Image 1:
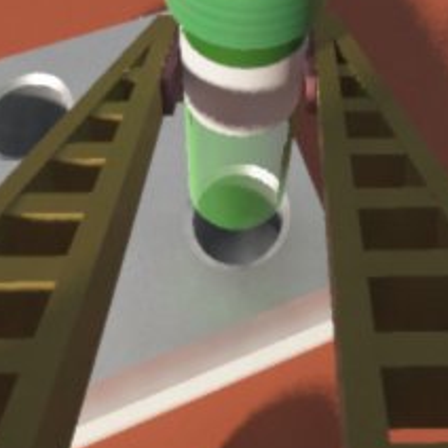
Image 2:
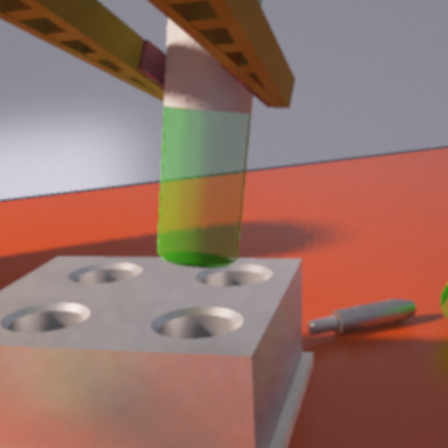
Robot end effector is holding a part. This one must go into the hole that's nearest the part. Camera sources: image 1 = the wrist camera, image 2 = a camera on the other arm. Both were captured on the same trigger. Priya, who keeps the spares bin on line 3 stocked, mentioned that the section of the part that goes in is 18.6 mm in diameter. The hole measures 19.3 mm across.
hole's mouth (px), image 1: (237, 215)
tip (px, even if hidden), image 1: (238, 185)
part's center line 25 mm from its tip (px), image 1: (241, 110)
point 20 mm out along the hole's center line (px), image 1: (229, 177)
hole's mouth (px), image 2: (197, 321)
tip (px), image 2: (197, 259)
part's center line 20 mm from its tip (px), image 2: (203, 168)
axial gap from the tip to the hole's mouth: 15.3 mm
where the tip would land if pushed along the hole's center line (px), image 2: (201, 322)
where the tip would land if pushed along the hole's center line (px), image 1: (243, 213)
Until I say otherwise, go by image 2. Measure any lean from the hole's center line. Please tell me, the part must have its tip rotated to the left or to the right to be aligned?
To the right.
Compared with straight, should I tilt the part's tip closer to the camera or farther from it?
Farther from the camera.
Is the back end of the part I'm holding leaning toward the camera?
No.
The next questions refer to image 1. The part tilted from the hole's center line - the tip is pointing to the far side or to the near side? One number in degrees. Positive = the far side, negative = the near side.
-5
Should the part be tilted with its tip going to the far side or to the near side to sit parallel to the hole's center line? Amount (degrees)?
5° to the far side
